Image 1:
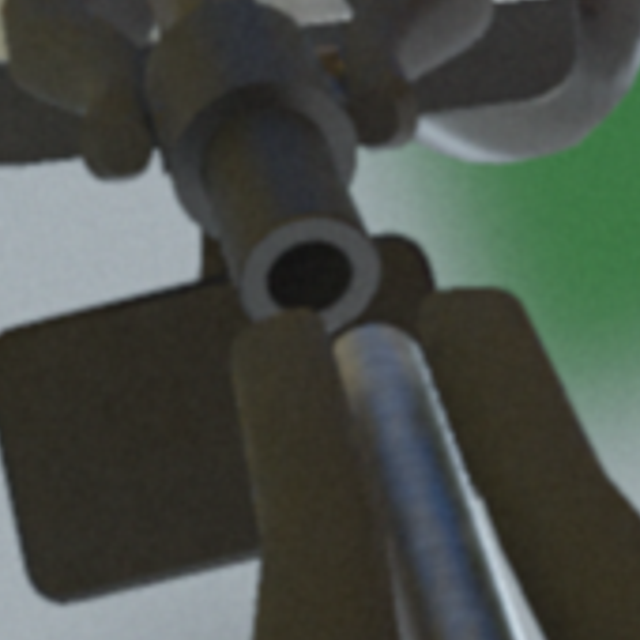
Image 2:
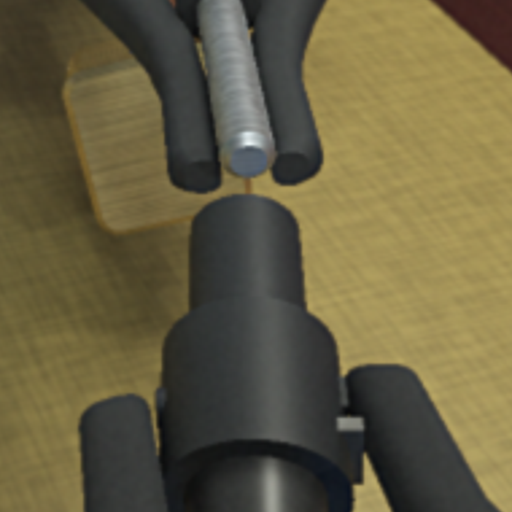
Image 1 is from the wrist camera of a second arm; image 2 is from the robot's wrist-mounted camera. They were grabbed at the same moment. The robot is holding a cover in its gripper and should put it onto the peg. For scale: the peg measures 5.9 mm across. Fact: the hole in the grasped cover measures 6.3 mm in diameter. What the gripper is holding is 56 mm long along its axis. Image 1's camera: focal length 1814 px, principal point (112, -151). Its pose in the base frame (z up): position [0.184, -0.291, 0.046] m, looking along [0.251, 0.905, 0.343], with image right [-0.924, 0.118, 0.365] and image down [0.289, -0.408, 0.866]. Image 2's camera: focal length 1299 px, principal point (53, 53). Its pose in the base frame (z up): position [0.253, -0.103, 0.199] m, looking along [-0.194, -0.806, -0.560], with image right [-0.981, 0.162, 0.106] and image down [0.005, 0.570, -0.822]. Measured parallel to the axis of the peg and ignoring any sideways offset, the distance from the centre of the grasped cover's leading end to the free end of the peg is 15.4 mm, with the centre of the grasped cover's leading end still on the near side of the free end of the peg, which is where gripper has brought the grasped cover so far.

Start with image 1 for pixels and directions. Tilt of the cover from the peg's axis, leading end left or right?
Right

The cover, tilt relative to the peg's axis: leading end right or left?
Right

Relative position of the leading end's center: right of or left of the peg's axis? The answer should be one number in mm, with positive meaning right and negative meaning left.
-2.3

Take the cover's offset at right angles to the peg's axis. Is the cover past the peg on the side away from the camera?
Yes

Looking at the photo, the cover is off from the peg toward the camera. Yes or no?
No

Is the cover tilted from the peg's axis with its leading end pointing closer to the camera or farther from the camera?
Farther

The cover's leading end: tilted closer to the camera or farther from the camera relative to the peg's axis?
Farther
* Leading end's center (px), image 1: (309, 277)
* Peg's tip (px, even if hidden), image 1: (370, 359)
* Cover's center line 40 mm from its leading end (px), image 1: (207, 16)
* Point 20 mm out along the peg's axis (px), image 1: (323, 208)
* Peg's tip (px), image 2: (248, 161)
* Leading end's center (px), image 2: (244, 232)
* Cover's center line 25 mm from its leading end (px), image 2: (253, 459)
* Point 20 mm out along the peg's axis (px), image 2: (272, 284)
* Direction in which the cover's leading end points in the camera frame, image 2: [0.09, -0.59, 0.80]
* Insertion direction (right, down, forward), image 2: [0.02, -0.49, 0.87]
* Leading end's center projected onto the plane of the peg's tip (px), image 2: (228, 141)
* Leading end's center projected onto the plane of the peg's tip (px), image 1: (344, 403)

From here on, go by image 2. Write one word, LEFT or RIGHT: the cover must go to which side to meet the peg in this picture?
RIGHT
